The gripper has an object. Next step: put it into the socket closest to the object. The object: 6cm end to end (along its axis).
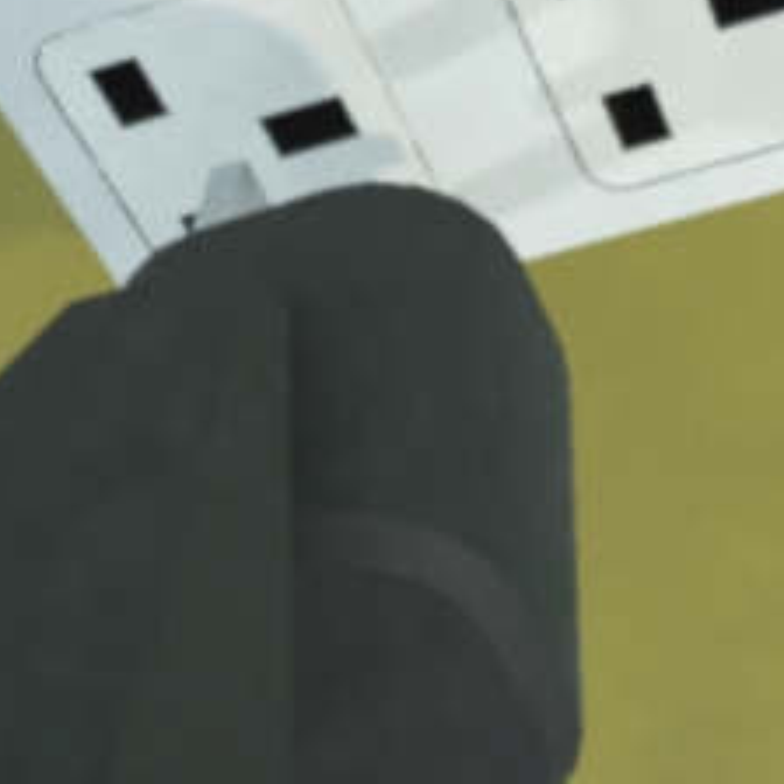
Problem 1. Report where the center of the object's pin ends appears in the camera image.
(365, 234)

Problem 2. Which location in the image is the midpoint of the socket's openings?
(249, 145)

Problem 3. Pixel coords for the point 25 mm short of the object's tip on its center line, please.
(340, 399)

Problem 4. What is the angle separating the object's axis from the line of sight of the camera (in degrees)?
38

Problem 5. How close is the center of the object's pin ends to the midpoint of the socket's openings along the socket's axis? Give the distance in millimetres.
9.9 mm

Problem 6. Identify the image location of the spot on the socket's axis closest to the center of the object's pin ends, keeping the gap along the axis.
(231, 201)

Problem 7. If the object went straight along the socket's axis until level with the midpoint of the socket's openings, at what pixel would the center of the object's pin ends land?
(376, 177)

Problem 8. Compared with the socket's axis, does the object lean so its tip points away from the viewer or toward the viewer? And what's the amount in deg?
3 degrees away

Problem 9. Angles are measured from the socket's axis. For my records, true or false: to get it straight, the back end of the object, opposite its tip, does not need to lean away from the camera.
False

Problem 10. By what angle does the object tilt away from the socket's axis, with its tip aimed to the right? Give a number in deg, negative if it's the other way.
-1

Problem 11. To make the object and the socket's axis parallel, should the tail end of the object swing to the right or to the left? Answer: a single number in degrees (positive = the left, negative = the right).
1
